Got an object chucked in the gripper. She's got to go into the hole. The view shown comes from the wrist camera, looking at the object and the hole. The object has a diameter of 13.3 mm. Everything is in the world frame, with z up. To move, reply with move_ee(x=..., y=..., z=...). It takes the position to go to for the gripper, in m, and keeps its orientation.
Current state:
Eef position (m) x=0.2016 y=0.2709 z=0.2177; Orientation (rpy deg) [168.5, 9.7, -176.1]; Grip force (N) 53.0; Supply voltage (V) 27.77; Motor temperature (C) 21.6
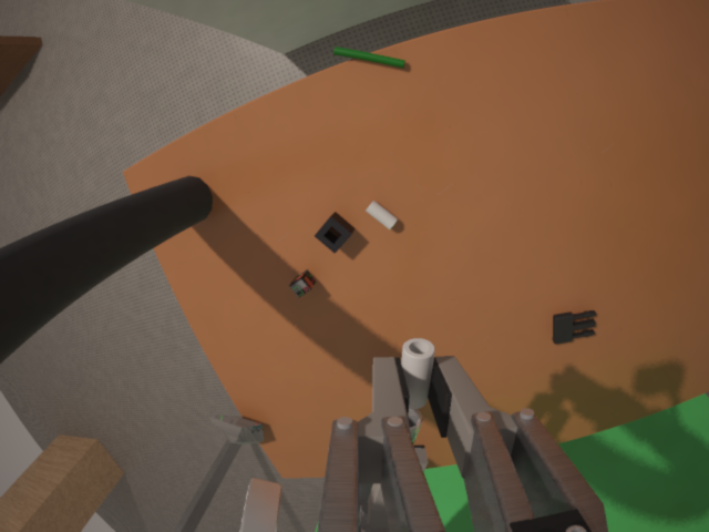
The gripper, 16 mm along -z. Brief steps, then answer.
Now at x=0.2016 y=0.2709 z=0.2177
Move by x=0.0000 y=0.0000 z=-0.0160
x: 0.2016 + 0.0000 = 0.2016
y: 0.2709 + 0.0000 = 0.2709
z: 0.2177 - 0.0160 = 0.2017
Answer: move_ee(x=0.2016, y=0.2709, z=0.2017)
